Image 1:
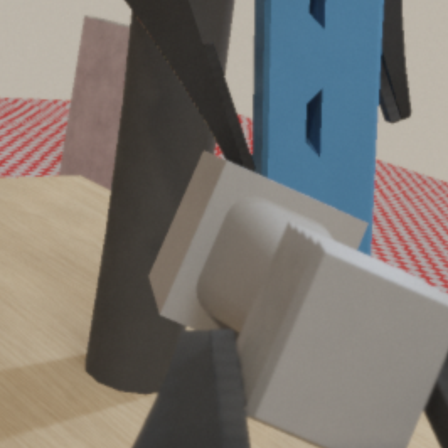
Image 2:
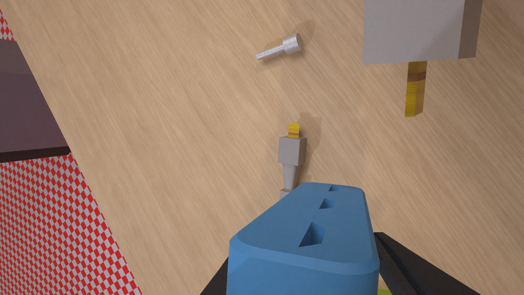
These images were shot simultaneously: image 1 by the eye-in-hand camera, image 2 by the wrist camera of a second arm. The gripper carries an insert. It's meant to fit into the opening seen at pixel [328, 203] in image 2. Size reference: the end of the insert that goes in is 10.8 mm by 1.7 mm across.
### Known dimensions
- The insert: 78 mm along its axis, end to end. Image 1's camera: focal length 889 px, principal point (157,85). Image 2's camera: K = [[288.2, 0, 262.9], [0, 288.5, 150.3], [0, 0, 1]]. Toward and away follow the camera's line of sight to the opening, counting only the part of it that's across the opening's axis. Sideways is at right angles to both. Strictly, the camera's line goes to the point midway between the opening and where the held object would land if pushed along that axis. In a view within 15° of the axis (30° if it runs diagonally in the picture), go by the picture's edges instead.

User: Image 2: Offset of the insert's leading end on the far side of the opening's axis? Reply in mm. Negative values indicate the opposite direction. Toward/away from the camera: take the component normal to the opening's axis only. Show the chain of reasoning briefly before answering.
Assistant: Image 2: tip at (415,114), opening at (328,203)
Image 1: tip at (223,226), opening at (313,123)
Let g be the gap along the axis, d the offset away from image 2's camera, and s the offset to the right in image 2
s ≈ 18.7 mm
In image 2 it looks 25.2 mm out along the axis: 0.98 g + 0.2 d - 0.03 s = 25.2
In image 1 it looks 6.2 mm out along the axis: 0.34 g + 0.75 d - 0.57 s = 6.2
Solving: g = 23.9 mm, d = 11.6 mm
Answer: 11.6
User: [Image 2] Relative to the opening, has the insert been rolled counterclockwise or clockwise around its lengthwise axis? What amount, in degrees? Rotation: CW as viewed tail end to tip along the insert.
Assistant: 25 deg clockwise
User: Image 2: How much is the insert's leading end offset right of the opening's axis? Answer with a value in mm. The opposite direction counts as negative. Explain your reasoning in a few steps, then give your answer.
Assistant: Tip at (415,114), opening at (328,203)
Gap along the axis ≈ 23.8 mm
Pushed straight in, it lands at (407,205)
Its miss has a component of 78.8 px right
Scale that way ≈ 4.21 px/mm
Offset = 78.8 / 4.21 = 18.7 mm
Answer: 18.7
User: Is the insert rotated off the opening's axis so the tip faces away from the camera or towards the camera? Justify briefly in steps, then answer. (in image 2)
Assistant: If it were straight, the insert would be seen about 96° from end-on
It's seen about 81° from end-on
Its tail end leans 96 - 81 = 15° towards the camera, so its tip points away from the camera
Answer: Away
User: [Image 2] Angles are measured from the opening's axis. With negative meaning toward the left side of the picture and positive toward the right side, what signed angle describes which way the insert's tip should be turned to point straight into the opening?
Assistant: -2°
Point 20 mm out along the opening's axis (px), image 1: (336,156)
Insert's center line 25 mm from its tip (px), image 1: (248,251)
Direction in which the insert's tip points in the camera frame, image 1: [-0.07, 0.02, 1.00]
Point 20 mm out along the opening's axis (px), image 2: (334,122)
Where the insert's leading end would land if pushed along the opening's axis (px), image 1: (212,178)
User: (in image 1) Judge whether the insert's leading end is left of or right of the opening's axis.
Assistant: Left
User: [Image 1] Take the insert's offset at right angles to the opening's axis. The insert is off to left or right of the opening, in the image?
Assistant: Left
